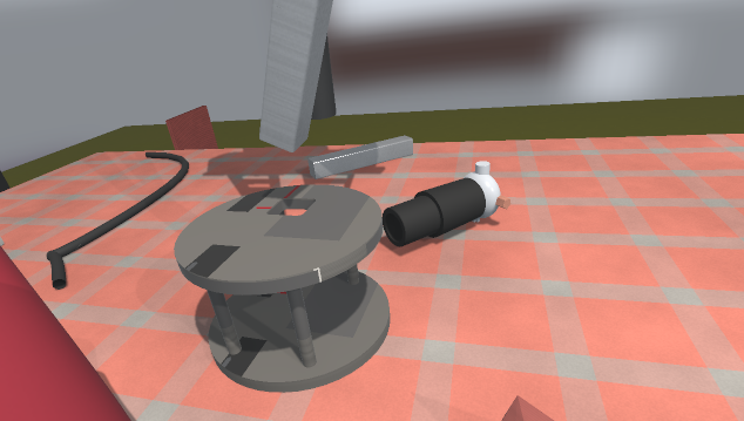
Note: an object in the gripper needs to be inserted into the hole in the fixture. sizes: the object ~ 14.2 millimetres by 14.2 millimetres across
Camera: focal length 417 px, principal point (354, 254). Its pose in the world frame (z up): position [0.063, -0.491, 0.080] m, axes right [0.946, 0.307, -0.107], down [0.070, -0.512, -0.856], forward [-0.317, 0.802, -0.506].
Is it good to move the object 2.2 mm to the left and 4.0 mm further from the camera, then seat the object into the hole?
No. That move goes the wrong way. Swing the object's top 17° to the left and 18° further from the camera, pivoting on its lower end. Move the object 2.2 mm to the left and 4.0 mm nearer to the camera. Then guide it straight in.
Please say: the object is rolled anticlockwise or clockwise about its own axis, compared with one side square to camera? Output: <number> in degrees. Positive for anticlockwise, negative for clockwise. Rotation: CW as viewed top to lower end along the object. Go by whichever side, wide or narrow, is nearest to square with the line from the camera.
-22
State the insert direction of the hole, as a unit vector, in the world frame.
[0.00, 0.00, -1.00]
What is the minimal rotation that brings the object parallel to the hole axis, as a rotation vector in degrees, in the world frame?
[-7, -23, 0]
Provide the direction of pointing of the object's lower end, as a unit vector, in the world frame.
[-0.39, 0.11, -0.91]
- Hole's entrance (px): (291, 206)
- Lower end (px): (283, 138)
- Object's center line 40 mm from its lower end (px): (300, 24)
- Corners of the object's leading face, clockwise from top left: (257, 138), (275, 124), (308, 137), (292, 153)
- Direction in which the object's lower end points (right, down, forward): [-0.24, 0.69, 0.68]
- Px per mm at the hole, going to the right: 2.5
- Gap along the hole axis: 26.0 mm
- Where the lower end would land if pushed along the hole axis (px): (296, 201)
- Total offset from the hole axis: 4.5 mm
